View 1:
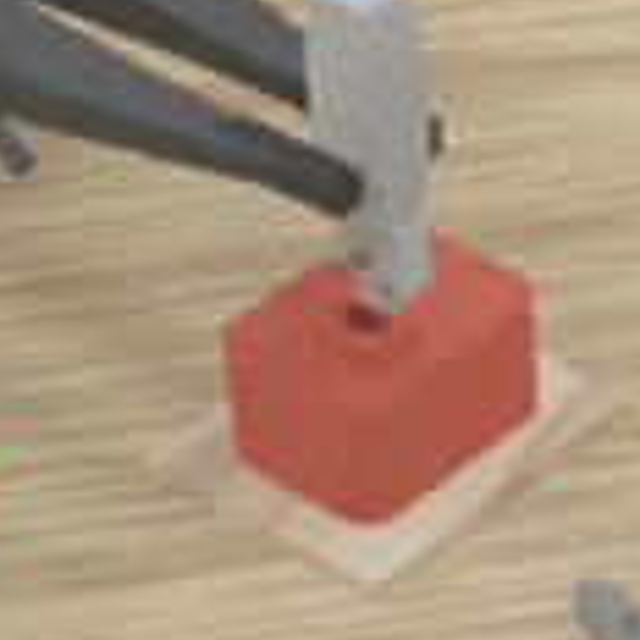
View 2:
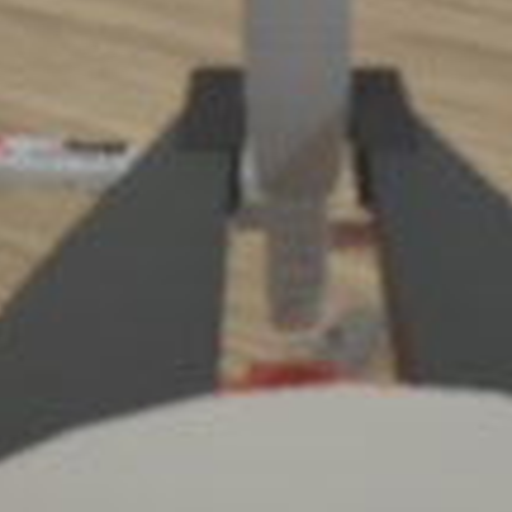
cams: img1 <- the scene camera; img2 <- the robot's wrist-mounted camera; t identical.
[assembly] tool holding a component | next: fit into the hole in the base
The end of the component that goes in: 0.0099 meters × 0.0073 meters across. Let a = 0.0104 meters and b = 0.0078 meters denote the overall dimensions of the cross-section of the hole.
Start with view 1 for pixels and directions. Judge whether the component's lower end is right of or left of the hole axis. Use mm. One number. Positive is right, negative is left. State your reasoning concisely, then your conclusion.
Tip at [386, 298], hole at [366, 316]
Gap along the axis ≈ 6.9 mm
Pushed straight in, it lands at [389, 329]
Its miss has a component of 22.0 px right
Scale that way ≈ 5.58 px/mm
Offset = 22.0 / 5.58 = 3.9 mm
Answer: 3.9
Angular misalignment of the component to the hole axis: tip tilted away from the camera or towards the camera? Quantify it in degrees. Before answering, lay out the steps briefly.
If it were straight, the component would be seen about 54° from end-on
It's seen about 54° from end-on
Its top leans 54 - 54 = 0°
Answer: 0°
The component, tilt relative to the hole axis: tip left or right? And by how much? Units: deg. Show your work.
Tip at [386, 298]
50 mm back along its center line: [365, 60]
If it were straight, that would be at [365, 60]
The difference has a component of 0.0 px left
At about 5.89 px/mm, that's 0.0 / 5.89 = 0.0 mm
Its top leans asin(0.0 / 50) = 0° that way
Answer: 0°
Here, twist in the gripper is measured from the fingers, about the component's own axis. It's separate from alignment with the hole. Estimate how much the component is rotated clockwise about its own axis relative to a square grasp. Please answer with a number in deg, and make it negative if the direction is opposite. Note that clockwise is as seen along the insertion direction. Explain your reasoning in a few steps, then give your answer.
Across its tip, its midline runs from [373, 307] to [400, 289]
Square in the fingers, that would run from [373, 307] to [400, 289]
So it's rolled about 0°
Answer: 0
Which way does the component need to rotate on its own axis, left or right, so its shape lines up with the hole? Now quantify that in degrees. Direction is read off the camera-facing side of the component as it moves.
0°
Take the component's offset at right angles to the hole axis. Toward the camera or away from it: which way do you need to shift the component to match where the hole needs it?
Away
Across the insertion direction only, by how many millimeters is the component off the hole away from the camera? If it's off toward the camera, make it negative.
-4.8 mm
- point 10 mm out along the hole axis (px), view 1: [361, 270]
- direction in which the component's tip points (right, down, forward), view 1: [0.06, 0.78, 0.62]
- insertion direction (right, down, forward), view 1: [0.06, 0.78, 0.62]
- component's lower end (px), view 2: [295, 314]
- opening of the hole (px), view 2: [293, 387]
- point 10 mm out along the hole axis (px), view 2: [293, 315]
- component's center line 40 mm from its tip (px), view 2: [295, 20]
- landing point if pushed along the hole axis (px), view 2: [295, 362]
